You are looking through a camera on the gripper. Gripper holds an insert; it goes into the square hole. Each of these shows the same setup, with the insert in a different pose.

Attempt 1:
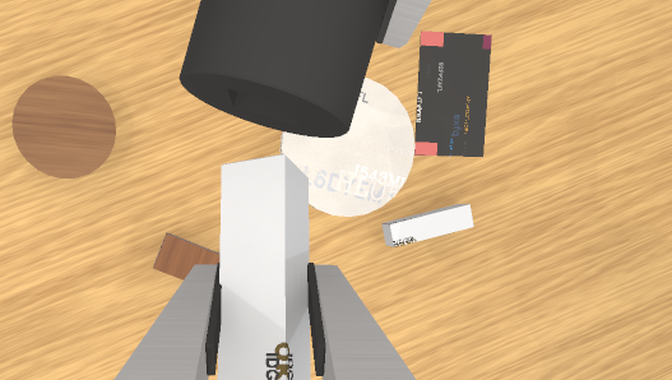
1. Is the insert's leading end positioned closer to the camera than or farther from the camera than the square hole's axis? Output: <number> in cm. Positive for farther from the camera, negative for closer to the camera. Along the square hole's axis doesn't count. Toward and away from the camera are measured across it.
-0.04
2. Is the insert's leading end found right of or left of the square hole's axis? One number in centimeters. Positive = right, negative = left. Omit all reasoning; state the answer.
0.49
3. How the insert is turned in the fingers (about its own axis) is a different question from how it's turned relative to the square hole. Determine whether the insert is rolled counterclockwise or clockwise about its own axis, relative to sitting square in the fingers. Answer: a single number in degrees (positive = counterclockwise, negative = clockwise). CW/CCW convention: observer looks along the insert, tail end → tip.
23
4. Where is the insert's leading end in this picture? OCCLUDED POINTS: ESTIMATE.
(266, 170)
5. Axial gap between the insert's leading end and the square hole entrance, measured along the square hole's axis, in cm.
1.50 cm

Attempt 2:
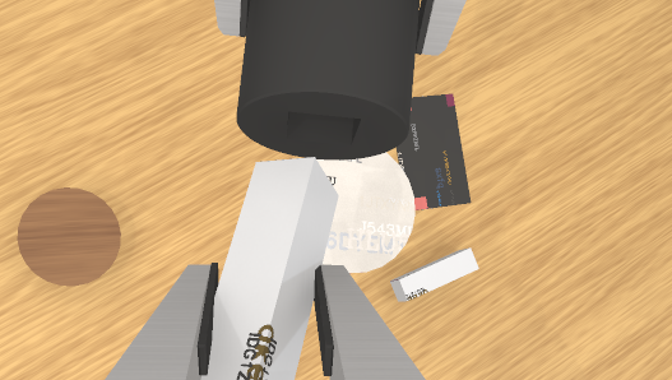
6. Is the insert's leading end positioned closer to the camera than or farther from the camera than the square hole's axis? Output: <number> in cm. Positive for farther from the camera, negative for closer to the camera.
0.32
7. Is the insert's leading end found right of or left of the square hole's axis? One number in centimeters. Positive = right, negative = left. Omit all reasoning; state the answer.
-0.48
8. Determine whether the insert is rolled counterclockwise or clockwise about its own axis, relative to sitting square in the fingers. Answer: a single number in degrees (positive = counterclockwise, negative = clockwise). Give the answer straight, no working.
27
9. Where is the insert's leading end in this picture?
(298, 178)
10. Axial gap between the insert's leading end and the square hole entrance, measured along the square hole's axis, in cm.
1.25 cm

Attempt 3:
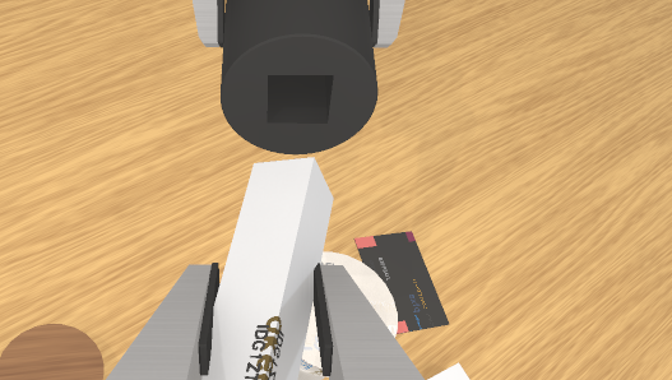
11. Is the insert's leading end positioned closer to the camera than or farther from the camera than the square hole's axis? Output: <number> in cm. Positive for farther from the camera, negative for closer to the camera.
0.29
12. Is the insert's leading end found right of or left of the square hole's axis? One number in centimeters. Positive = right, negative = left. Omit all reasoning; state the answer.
-0.17
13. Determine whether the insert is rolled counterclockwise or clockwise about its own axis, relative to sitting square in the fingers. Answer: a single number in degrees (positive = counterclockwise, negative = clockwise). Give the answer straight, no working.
23
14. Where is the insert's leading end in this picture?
(294, 180)
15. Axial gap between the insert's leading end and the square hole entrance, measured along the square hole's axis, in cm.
2.65 cm

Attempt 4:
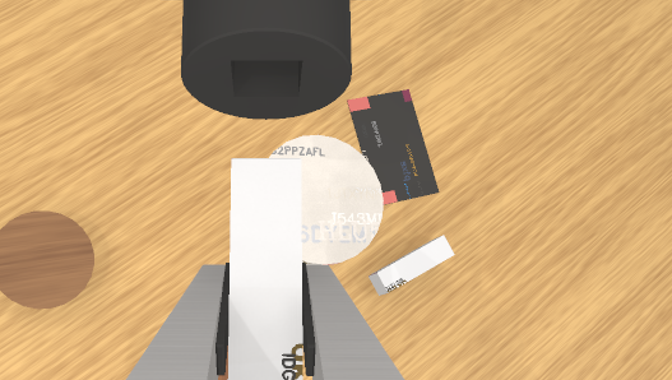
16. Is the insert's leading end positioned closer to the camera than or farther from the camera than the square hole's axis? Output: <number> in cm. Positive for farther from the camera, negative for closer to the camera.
0.00
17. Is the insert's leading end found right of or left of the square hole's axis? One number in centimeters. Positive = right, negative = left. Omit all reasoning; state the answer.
0.00
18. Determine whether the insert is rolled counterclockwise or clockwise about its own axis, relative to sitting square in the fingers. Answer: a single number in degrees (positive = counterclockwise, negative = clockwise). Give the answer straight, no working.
0
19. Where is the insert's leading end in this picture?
(266, 170)
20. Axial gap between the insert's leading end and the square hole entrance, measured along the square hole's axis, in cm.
2.52 cm

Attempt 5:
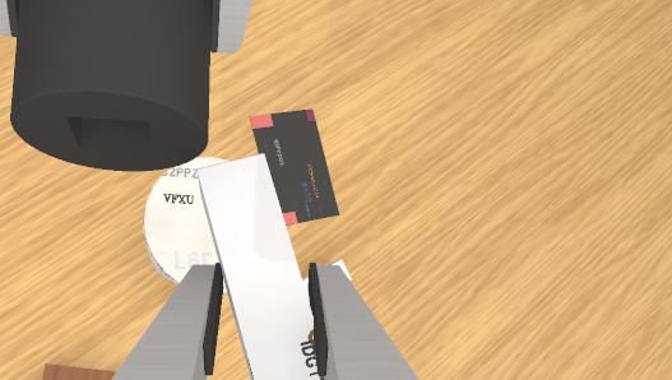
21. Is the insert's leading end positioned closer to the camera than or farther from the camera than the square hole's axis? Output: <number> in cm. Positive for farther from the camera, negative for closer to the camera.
1.00
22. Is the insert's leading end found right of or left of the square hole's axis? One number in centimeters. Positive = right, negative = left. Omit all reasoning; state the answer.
2.88
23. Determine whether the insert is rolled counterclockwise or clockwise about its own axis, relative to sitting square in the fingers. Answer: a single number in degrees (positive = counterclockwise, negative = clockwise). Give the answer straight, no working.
-3
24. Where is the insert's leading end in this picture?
(230, 174)
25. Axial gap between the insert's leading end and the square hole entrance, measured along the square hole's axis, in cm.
0.38 cm

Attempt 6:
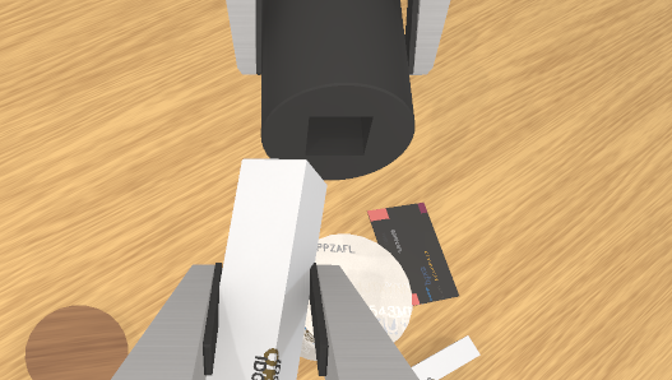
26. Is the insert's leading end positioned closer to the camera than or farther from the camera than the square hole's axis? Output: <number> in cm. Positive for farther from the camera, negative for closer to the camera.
-1.76
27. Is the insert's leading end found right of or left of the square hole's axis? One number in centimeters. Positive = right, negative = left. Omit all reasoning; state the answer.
-1.43
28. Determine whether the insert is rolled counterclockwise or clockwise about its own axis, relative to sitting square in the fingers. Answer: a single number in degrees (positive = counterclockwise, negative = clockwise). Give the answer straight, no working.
22
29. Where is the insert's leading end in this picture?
(286, 171)
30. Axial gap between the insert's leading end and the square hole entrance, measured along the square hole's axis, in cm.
2.33 cm
